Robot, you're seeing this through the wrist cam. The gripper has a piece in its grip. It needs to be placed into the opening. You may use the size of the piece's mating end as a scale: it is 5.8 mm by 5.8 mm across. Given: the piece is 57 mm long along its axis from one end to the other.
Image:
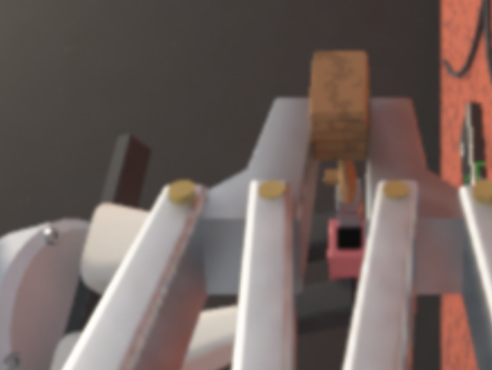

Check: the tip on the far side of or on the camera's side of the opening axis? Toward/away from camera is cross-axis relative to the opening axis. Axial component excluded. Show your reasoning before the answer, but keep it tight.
Tip at [350, 215], opening at [349, 237]
Gap along the axis ≈ 3.8 mm
Pushed straight in, it lands at [351, 222]
Its miss has a component of 14.6 px away from the camera
Scale that way ≈ 3.92 px/mm
Offset = 14.6 / 3.92 = 3.7 mm
=> far side
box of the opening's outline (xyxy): [335, 225, 362, 250]
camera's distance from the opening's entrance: 20.3 cm
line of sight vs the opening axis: 25 degrees
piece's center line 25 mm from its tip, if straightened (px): [347, 163]
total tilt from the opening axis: 1 degree
